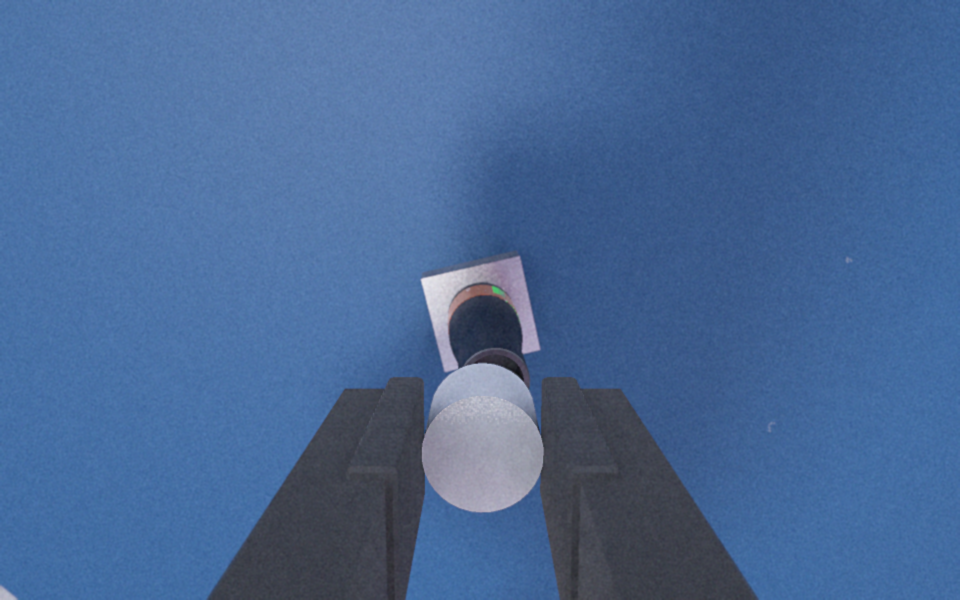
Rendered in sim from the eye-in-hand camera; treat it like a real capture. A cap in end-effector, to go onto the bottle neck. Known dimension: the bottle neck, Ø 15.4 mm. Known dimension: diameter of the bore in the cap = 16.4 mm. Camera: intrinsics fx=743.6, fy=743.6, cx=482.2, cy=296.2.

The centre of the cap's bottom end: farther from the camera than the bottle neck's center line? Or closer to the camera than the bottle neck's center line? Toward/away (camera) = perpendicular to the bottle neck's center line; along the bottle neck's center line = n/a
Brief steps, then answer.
Leading end at [482, 413], bottle neck at [494, 382]
Gap along the axis ≈ 23.4 mm
Pushed straight on, it lands at [476, 370]
Its miss has a component of 15.0 px closer to the camera
Scale that way ≈ 4.42 px/mm
Offset = 15.0 / 4.42 = 3.4 mm
Answer: closer
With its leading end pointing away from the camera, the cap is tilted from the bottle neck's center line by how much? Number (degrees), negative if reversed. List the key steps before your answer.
If it were straight, the cap would be seen about 23° from end-on
It's seen about 18° from end-on
Its back end leans 23 - 18 = 5° closer to the camera, so its leading end points farther from the camera
Answer: 5
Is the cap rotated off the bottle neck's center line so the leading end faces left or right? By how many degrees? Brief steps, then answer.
Leading end at [482, 413]
20 mm back along its center line: [482, 453]
If it were straight, that would be at [489, 463]
The difference has a component of 5.0 px left
At about 6.41 px/mm, that's 5.0 / 6.41 = 0.8 mm
Its back end leans asin(0.8 / 20) = 2° that way, so its leading end points right
Answer: right, 2 deg
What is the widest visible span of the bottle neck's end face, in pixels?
72 px
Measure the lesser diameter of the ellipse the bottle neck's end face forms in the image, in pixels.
67 px
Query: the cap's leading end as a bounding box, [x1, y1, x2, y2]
[430, 363, 534, 462]
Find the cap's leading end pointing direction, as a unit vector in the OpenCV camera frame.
[0.00, -0.16, 0.99]
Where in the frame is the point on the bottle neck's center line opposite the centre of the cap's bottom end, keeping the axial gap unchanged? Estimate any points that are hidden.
[503, 427]
